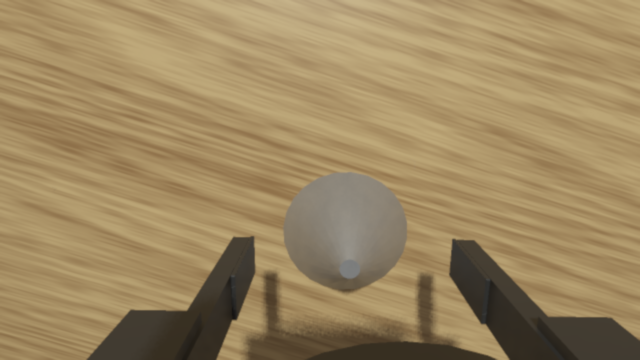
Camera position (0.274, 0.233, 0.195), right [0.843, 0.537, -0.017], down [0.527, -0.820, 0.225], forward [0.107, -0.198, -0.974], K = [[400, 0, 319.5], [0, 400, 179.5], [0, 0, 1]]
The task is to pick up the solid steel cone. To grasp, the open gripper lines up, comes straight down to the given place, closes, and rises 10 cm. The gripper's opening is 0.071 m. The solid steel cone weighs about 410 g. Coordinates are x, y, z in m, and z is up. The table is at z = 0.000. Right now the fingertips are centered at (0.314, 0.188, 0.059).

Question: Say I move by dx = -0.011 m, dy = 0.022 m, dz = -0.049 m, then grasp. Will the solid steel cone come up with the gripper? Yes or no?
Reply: No
